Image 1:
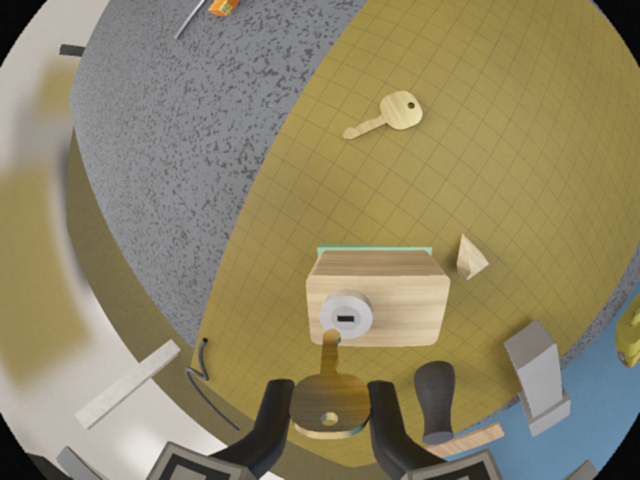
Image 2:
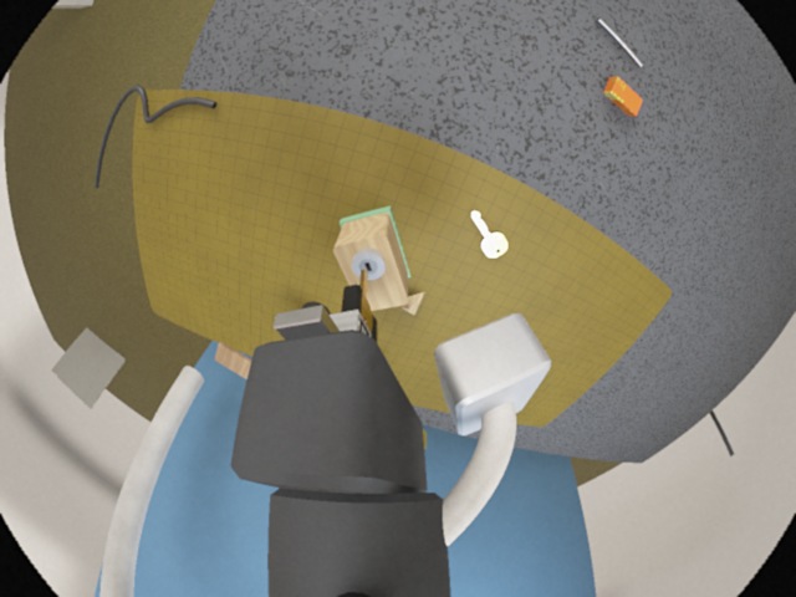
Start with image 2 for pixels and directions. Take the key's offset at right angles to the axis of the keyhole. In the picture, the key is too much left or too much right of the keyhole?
Too much left

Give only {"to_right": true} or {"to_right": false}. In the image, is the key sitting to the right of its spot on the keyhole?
{"to_right": false}

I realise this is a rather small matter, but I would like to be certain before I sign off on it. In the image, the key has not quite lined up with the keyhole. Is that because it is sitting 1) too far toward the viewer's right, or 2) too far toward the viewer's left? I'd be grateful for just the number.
2

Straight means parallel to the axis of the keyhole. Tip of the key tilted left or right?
Left

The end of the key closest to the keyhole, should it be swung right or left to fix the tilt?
It should be swung right.

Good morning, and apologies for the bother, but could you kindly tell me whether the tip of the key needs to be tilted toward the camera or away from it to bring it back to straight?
Away

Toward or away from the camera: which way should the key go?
Away from the camera

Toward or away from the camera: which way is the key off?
Toward the camera
